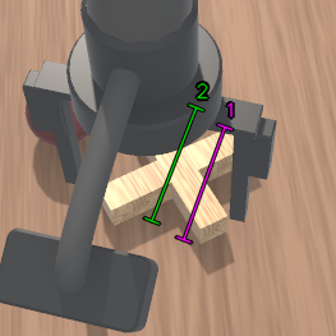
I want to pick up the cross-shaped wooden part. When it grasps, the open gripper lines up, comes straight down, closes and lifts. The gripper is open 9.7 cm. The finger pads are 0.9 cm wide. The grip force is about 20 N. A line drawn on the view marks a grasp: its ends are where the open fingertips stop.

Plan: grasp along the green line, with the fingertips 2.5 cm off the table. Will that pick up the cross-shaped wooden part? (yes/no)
no
